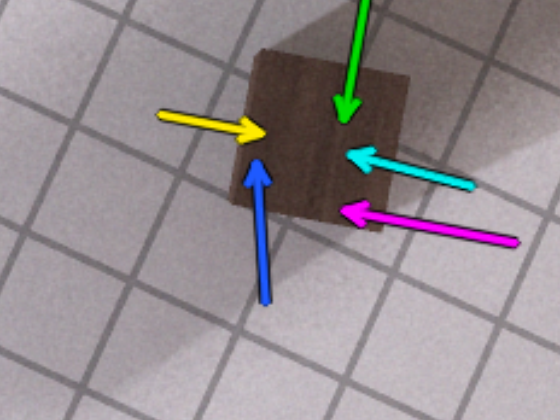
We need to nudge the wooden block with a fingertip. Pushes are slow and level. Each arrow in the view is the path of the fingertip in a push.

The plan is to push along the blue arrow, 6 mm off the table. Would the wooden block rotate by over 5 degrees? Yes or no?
Yes
